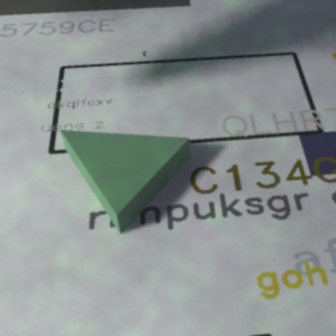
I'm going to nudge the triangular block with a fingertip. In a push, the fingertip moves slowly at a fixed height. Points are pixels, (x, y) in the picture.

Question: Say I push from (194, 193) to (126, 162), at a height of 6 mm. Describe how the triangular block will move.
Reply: It slides, and turns counterclockwise by about 35° (seen from above).
